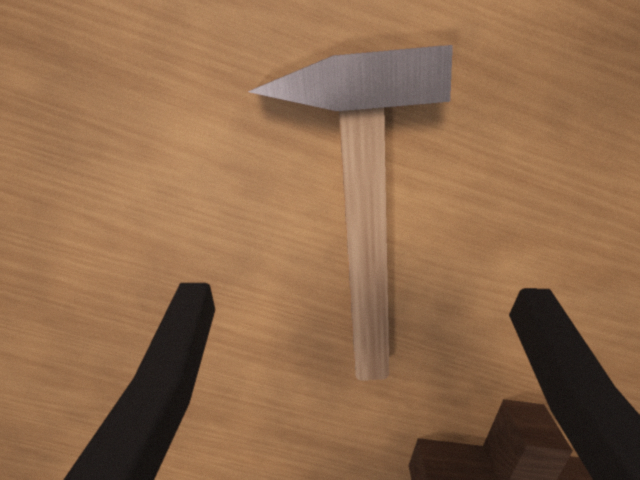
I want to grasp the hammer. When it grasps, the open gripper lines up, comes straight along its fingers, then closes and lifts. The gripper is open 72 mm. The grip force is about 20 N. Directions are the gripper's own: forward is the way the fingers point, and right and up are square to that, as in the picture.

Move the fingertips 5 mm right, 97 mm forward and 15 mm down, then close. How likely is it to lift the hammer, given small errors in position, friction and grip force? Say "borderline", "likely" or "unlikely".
borderline

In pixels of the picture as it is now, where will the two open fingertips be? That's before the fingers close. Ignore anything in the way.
(275, 159) and (438, 162)
